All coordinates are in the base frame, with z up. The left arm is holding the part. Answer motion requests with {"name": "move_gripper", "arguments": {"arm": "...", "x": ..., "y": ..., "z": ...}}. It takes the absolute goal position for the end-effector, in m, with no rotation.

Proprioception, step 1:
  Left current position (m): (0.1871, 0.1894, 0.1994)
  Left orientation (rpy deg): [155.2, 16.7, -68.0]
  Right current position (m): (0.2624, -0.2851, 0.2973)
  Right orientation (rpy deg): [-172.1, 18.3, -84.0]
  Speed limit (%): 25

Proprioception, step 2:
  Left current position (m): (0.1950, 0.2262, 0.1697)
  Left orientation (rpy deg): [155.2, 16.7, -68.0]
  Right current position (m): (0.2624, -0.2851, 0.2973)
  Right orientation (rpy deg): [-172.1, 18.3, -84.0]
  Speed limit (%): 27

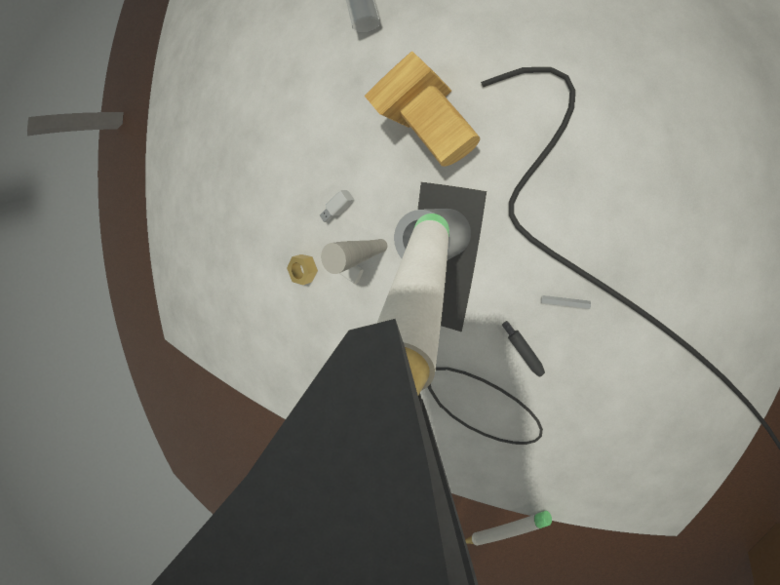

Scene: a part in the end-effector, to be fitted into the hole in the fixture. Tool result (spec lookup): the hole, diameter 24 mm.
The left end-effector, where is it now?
(0.1950, 0.2262, 0.1697)

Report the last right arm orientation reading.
[-172.1, 18.3, -84.0]

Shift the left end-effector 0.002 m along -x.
{"name": "move_gripper", "arguments": {"arm": "left", "x": 0.1930, "y": 0.2262, "z": 0.1697}}

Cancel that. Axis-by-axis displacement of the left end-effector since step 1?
(0.0079, 0.0368, -0.0297)
